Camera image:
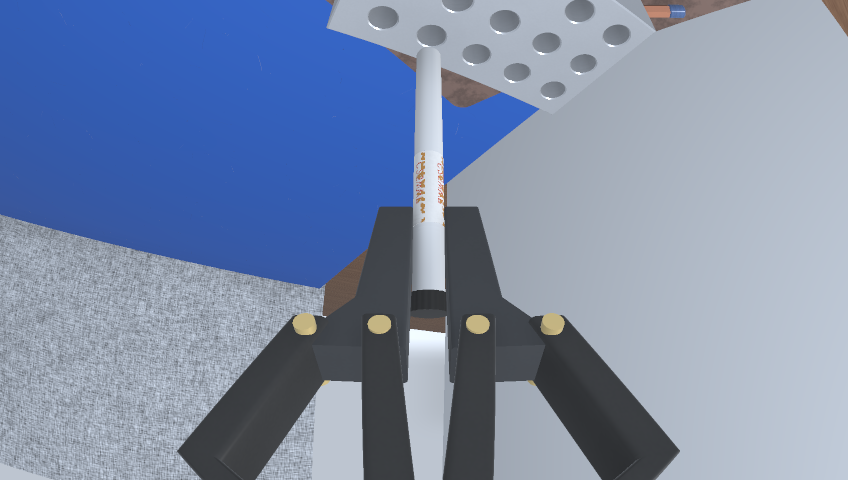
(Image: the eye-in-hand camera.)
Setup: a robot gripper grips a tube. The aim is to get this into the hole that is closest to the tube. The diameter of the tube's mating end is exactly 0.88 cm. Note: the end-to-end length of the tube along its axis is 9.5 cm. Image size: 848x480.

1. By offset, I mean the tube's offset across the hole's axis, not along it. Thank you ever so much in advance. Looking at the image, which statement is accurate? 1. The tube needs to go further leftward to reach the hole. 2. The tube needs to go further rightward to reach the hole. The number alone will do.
2
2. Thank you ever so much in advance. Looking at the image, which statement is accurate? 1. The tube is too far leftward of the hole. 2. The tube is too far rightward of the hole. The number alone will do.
1
